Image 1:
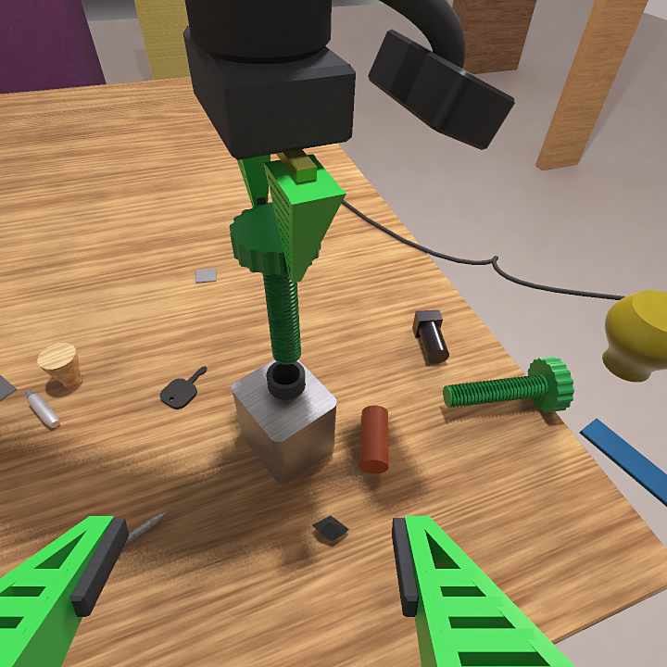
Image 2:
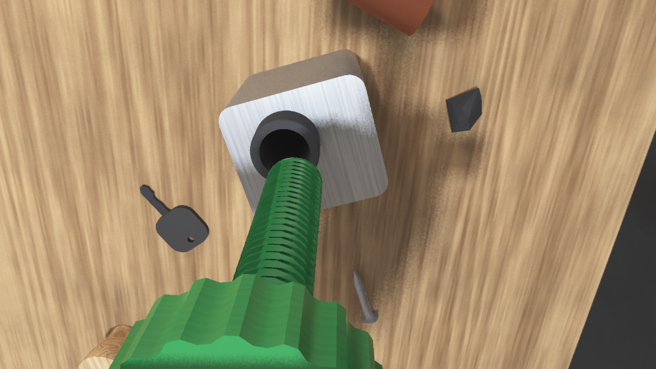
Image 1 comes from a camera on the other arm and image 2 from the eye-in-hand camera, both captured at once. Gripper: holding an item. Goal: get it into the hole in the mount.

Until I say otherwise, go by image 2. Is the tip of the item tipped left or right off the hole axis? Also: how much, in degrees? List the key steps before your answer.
Tip at [294, 182]
50 mm back along its center line: [277, 263]
If it were straight, that would be at [281, 262]
The difference has a component of 3.5 px left
At about 3.9 px/mm, that's 3.5 / 3.9 = 0.9 mm
Its rear end leans asin(0.9 / 50) = 1° that way, so its tip points right
=> 1 deg right
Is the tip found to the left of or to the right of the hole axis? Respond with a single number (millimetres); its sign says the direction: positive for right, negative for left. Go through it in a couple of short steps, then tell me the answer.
Tip at [294, 182], hole at [284, 153]
Gap along the axis ≈ 28.4 mm
Pushed straight in, it lands at [299, 153]
Its miss has a component of 14.6 px right
Scale that way ≈ 2.47 px/mm
Offset = 14.6 / 2.47 = 5.9 mm
=> 5.9
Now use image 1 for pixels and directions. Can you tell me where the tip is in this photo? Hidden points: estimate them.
[286, 354]
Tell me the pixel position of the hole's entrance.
[285, 373]
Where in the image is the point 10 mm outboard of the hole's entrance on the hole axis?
[285, 365]
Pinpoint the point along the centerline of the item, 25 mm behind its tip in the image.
[284, 328]
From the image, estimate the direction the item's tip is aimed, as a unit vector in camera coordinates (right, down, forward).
[-0.01, 0.70, 0.72]
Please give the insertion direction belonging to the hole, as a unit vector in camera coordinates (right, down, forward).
[-0.03, 0.68, 0.73]
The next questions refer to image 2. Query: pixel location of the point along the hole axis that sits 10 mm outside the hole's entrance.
[282, 162]
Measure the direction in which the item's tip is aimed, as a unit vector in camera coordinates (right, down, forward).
[0.02, -0.43, 0.90]
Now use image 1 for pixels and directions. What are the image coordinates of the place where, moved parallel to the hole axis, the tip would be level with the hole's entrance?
[288, 379]
